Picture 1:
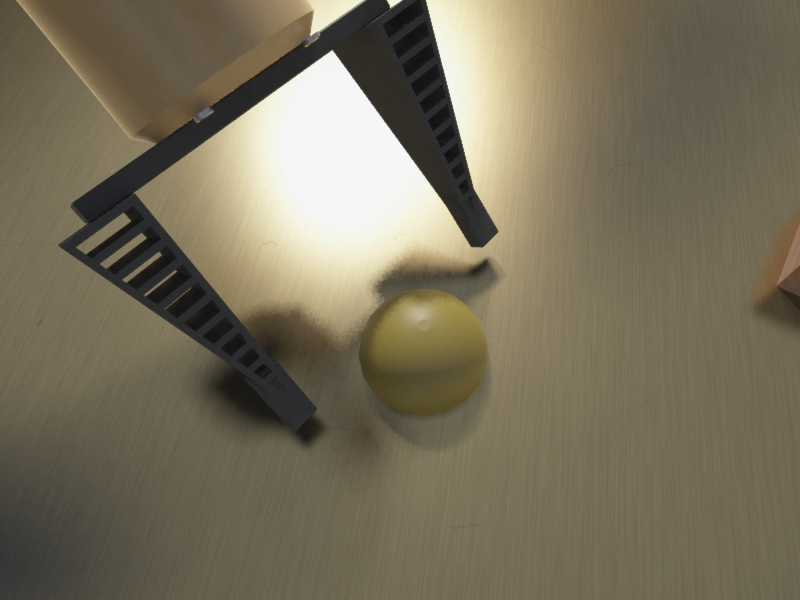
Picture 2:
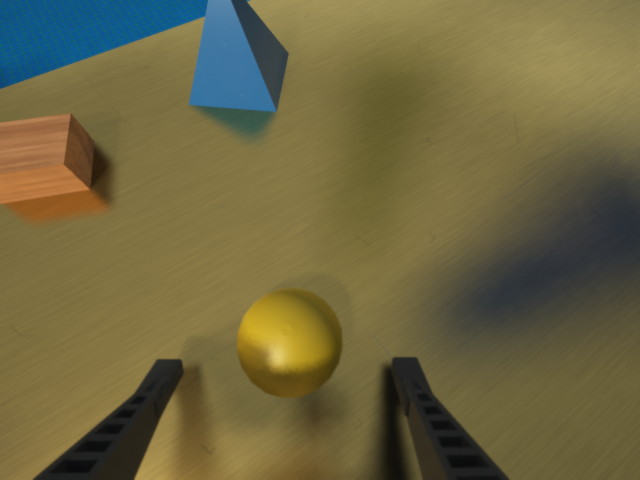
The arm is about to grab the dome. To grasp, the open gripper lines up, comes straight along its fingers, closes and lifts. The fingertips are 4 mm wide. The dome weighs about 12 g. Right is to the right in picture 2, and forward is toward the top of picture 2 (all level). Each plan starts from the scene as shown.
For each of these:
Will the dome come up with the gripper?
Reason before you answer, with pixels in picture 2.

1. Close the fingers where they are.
Open fingertips: [183, 366] and [391, 364]
Their height above the table: 8 mm
Way in: clear.
The fingers overlap it by 8 mm from their tips.
They meet a corner or a slope.
That's too steep for friction to hold.
Answer: No

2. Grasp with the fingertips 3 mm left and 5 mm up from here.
Open fingertips: [171, 363] and [386, 361]
Their height above the table: 14 mm
Way in: clear.
The fingers overlap it by 5 mm from their tips.
They meet a corner or a slope.
That's too steep for friction to hold.
Answer: No
